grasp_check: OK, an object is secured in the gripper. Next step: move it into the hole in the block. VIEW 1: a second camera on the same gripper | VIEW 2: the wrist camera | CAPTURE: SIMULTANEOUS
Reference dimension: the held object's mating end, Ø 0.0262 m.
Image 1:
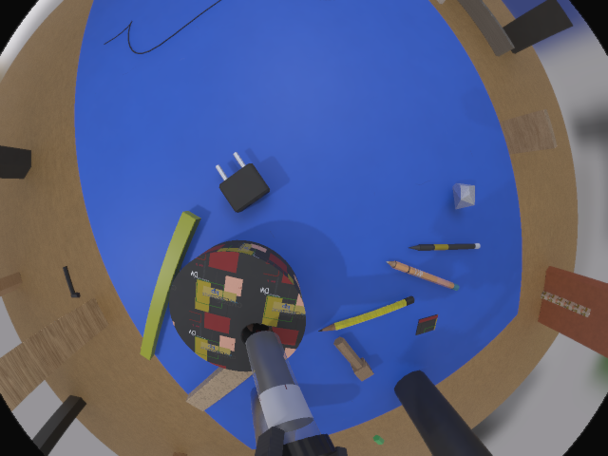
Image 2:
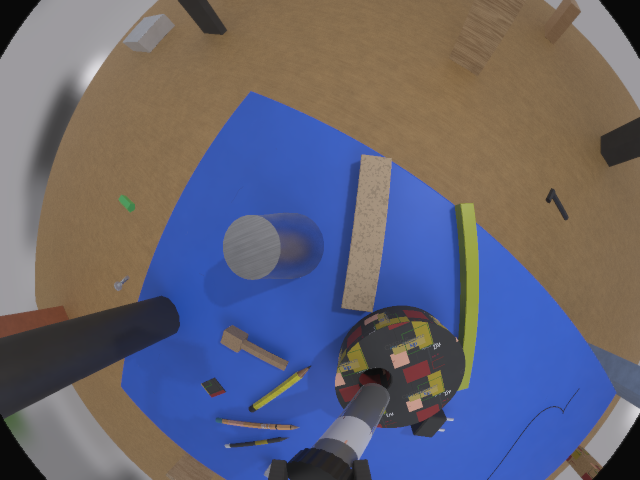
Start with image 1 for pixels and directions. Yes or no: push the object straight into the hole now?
No. Tilt the object's rear end 17 degrees to the left and 12 degrees nearer to the camera, pivoting on its tip. Move the object 3.7 mm to the left and 5.7 mm further from the camera. Then guide it straight in.
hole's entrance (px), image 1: (258, 337)
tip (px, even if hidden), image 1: (262, 341)
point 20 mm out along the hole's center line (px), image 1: (256, 352)
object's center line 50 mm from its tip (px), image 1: (281, 397)
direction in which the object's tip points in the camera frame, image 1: [-0.35, -0.35, 0.87]
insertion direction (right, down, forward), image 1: [-0.10, -0.10, 0.99]
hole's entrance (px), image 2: (375, 381)
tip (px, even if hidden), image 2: (374, 395)
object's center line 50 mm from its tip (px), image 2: (350, 433)
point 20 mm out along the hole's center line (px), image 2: (376, 395)
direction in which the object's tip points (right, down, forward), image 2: [0.48, 0.10, 0.87]
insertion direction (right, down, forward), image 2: [0.14, 0.03, 0.99]
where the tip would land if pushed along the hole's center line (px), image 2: (373, 387)
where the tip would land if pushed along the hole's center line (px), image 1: (263, 332)
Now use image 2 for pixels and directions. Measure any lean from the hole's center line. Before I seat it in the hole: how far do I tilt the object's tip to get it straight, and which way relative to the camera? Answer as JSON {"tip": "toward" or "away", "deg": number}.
{"tip": "toward", "deg": 8}
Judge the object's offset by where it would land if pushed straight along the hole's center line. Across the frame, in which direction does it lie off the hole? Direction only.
left
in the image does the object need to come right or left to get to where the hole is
right
